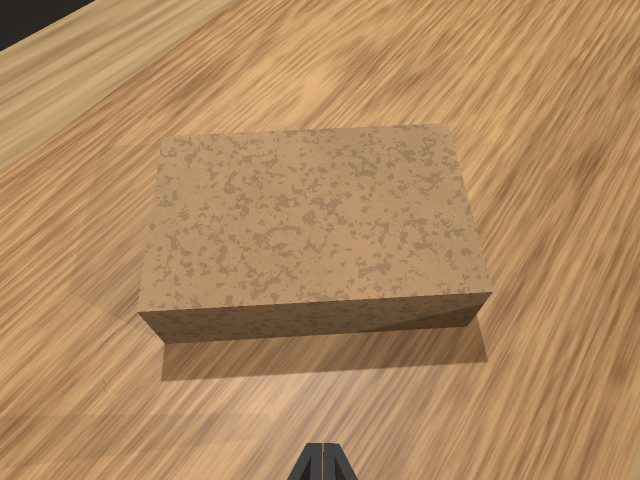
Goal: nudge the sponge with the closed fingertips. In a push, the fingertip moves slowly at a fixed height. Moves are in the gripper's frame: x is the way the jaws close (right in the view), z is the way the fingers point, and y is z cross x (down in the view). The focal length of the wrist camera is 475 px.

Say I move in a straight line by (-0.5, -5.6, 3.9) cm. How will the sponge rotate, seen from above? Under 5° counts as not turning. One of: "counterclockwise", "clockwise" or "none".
none

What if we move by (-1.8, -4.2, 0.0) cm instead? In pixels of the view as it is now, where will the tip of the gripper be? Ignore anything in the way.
(253, 295)
